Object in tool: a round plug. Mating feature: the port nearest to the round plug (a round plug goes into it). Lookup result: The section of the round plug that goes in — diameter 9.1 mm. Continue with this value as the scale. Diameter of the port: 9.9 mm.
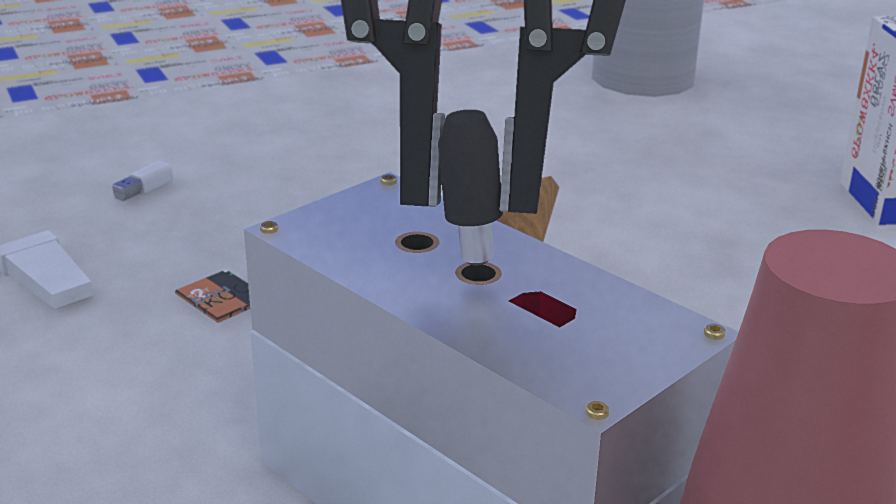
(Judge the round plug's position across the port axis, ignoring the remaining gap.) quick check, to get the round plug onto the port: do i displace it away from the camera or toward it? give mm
away from the camera, 3.2 mm
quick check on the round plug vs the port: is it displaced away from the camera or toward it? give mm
toward the camera, 3.2 mm
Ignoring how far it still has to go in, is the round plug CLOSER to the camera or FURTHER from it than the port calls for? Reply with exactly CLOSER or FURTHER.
CLOSER
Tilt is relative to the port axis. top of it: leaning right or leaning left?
left
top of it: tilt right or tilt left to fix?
right
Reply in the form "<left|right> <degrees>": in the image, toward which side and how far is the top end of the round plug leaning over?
left 6
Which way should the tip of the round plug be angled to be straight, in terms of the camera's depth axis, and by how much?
Away from the camera, 3°
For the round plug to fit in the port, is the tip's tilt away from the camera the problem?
No
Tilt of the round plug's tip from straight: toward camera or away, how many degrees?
Toward, 3°
